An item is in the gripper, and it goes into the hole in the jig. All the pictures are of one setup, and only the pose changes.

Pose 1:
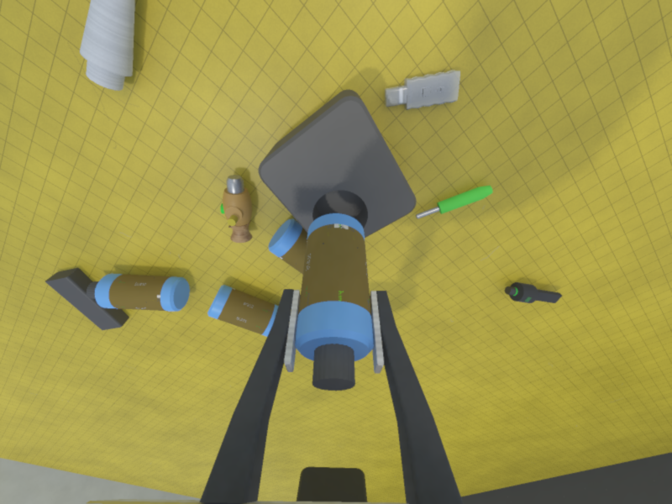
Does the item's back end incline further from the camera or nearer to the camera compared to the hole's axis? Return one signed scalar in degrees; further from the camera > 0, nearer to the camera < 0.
12.6
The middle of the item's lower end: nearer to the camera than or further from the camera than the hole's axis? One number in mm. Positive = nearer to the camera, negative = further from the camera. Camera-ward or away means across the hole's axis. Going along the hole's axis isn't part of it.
2.0
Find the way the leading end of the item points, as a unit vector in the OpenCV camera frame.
[0.01, -0.75, 0.67]

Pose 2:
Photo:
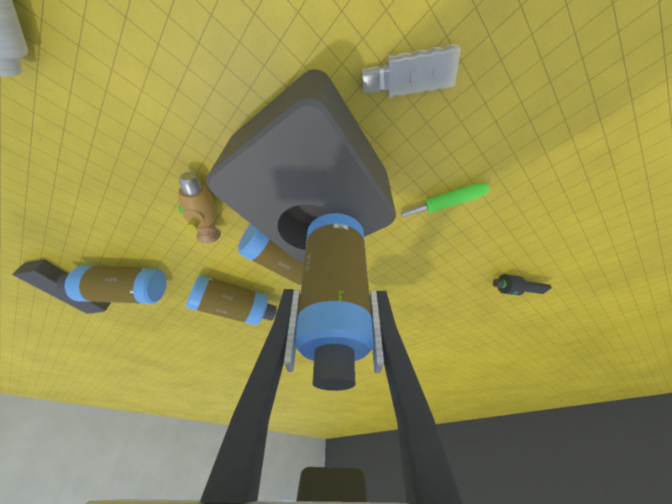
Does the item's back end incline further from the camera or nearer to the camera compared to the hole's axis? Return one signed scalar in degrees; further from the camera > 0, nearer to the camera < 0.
0.0
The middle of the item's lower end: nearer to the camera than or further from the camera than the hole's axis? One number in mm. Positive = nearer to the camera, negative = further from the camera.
-0.2
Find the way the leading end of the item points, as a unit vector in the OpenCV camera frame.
[0.01, -0.75, 0.67]

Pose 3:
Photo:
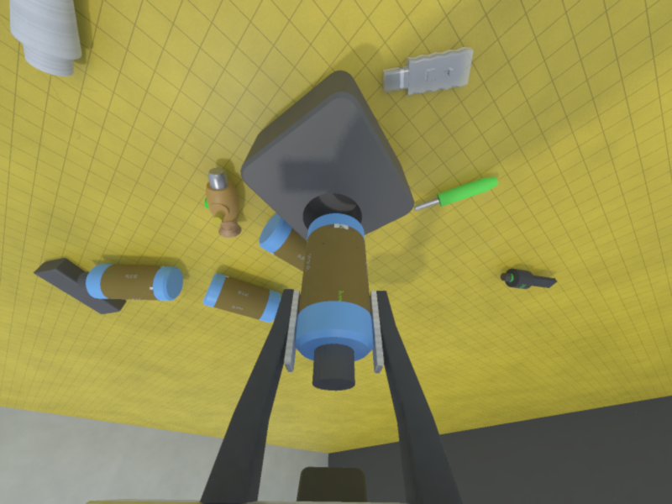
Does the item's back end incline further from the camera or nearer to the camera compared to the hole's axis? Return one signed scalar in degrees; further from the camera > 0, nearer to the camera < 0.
2.7
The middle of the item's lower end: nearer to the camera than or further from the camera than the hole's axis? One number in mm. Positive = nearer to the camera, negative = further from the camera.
0.0
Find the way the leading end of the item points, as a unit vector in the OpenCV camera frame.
[0.01, -0.75, 0.67]

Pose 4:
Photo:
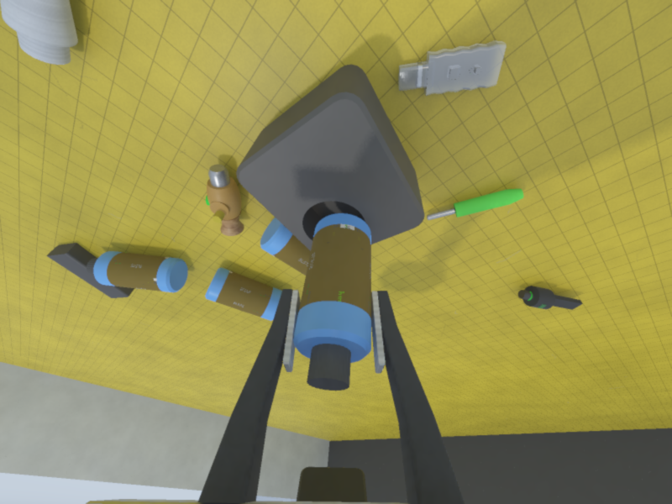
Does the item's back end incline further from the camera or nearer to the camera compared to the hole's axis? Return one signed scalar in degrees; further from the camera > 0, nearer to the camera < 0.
0.6
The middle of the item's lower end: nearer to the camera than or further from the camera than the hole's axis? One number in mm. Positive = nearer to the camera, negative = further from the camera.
-3.1
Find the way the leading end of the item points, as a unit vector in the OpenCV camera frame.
[0.09, -0.75, 0.66]
